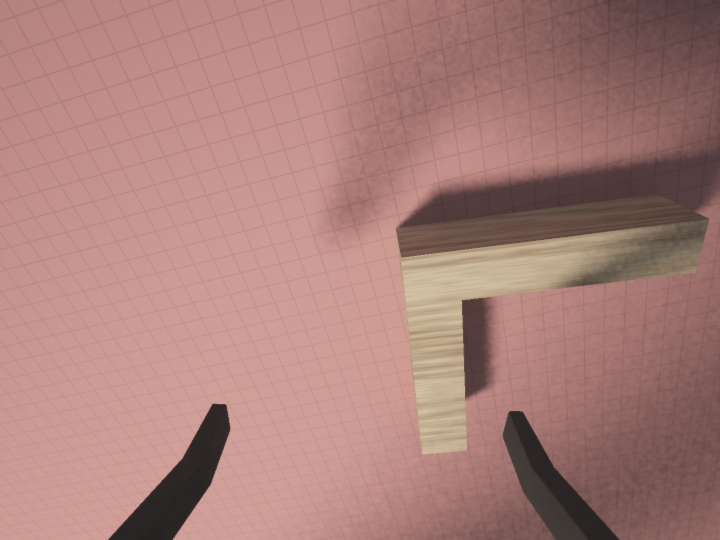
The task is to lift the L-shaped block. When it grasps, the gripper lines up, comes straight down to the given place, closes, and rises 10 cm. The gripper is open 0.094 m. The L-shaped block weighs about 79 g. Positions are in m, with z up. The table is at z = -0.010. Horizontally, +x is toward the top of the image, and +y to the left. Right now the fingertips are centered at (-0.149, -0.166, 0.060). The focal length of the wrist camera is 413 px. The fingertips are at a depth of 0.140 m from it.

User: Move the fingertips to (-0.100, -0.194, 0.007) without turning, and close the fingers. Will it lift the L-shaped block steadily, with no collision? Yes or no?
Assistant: No

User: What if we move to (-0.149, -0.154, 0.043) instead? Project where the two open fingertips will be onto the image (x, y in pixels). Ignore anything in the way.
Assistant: (207, 381) and (457, 388)

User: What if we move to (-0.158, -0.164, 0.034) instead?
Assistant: (244, 383) and (476, 389)

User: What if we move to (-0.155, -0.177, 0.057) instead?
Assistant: (265, 423) and (530, 430)

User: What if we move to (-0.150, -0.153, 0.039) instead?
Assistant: (210, 376) and (454, 382)

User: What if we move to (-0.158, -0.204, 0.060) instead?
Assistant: (338, 436) and (607, 443)

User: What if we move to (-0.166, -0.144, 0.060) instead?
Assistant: (173, 452) and (434, 458)

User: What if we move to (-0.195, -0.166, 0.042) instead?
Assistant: (256, 462) and (474, 467)
